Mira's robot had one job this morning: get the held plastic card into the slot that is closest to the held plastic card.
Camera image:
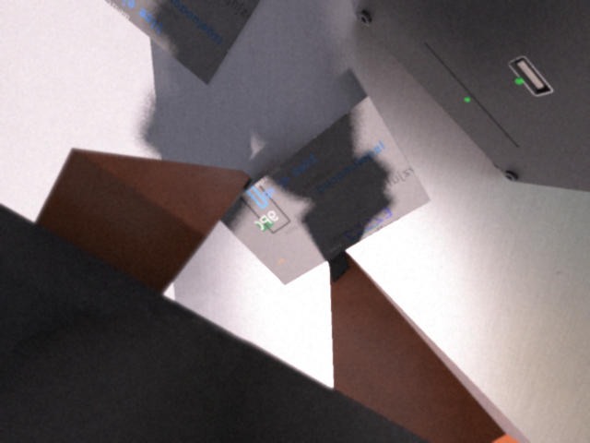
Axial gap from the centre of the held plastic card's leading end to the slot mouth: 30.4 mm
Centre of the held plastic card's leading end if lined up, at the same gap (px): [411, 157]
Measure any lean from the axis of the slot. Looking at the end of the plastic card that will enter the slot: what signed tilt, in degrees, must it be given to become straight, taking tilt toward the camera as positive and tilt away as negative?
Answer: -3.2°
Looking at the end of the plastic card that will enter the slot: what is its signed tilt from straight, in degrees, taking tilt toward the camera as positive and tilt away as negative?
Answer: 3.2°
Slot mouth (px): [473, 97]
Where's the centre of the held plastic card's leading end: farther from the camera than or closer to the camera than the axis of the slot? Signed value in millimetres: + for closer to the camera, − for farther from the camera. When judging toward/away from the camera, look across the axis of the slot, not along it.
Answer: -3.0
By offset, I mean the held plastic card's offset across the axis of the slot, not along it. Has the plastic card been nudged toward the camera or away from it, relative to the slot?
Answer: Away from it
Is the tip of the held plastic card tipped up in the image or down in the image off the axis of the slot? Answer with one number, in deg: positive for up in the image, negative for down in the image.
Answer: -12.3
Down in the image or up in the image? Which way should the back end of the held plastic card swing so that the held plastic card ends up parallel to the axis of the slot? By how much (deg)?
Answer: Down, 12.3 deg
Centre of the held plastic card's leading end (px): [402, 152]
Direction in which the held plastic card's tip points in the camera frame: [0.79, -0.54, -0.29]
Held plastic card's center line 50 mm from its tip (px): [307, 216]
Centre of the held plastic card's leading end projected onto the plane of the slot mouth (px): [461, 93]
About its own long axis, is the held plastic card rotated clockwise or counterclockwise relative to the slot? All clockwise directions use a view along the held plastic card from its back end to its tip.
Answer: Clockwise
